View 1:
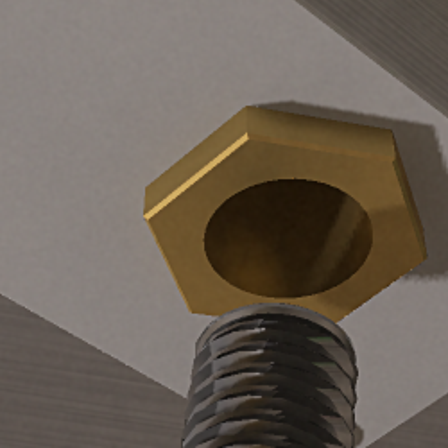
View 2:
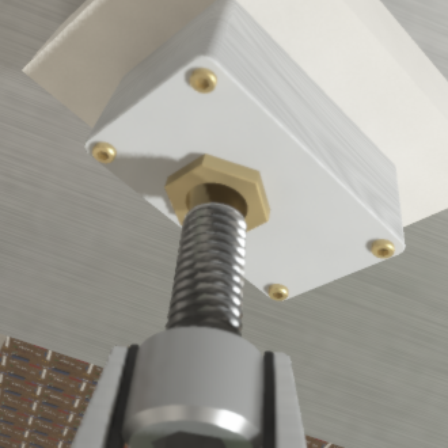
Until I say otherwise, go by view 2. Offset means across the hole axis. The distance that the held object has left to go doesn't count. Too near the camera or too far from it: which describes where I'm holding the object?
Too near the camera.
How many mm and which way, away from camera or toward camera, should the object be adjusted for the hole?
5 mm away from the camera.
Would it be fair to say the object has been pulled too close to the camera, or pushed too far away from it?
pulled
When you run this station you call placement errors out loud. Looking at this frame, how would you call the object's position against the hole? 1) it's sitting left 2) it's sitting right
2
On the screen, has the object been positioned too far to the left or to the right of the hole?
It has been positioned too far to the right.
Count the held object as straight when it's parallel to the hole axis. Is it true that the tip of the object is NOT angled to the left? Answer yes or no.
no
